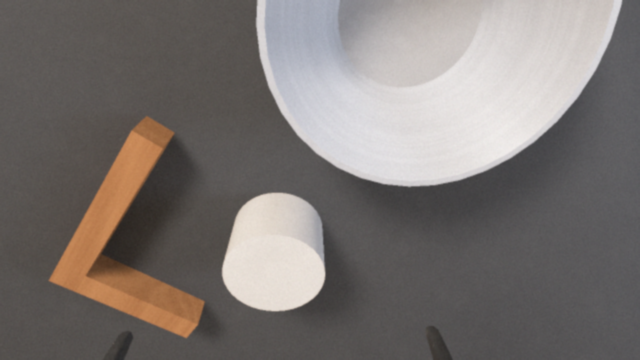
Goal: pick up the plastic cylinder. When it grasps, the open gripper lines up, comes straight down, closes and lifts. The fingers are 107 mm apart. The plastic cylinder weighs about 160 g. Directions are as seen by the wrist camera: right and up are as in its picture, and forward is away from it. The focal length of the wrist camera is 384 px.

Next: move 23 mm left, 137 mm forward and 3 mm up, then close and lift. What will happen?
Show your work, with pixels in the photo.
Open fingertips: (193, 253) and (342, 251)
Their height above the table: 26 mm
Way in: clear.
The fingers overlap it by 24 mm from their tips.
Width at the pads: 67 mm
Once gripped, the pads press on it head-on.
Weight: about 160 g
Center of mass: (276, 250), 1 mm horizontally from the middle of where it's gripped
The pads can hold that.
Answer: It's held firmly, and lifts cleanly.

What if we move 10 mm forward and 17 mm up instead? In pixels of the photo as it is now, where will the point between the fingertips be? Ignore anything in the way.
(283, 279)

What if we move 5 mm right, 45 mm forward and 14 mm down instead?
(299, 323)

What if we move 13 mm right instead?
(317, 332)

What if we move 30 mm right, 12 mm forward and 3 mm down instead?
(360, 326)

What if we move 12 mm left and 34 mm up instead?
(248, 238)

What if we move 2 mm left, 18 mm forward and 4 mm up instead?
(280, 304)

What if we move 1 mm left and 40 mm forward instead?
(288, 298)
